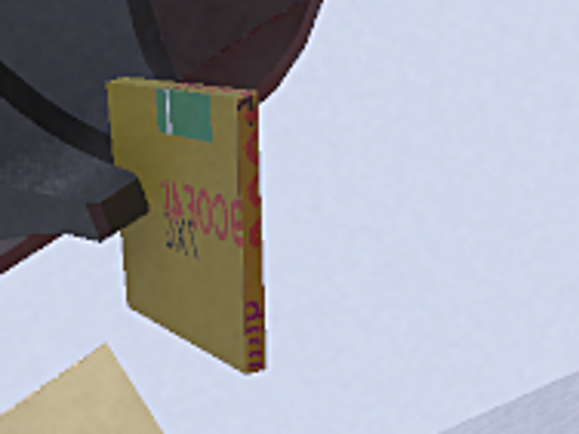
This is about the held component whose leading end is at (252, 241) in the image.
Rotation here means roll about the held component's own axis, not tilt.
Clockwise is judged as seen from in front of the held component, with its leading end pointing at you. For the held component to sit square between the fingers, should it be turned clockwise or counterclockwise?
Counterclockwise
